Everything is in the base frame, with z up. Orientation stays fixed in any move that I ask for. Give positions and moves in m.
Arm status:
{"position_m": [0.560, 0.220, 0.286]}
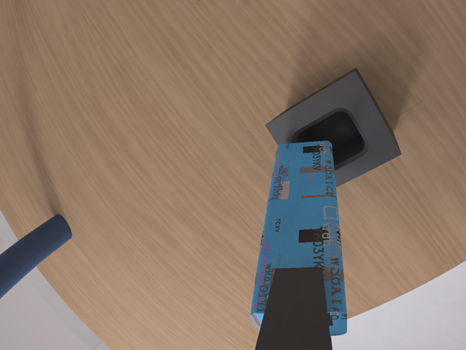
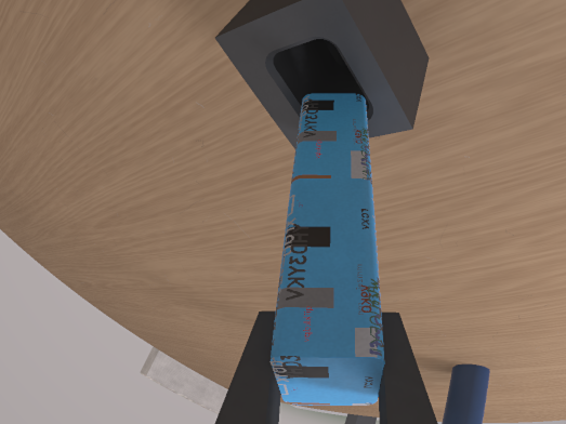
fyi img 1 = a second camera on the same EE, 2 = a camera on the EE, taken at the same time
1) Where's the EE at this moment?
[0.560, 0.220, 0.286]
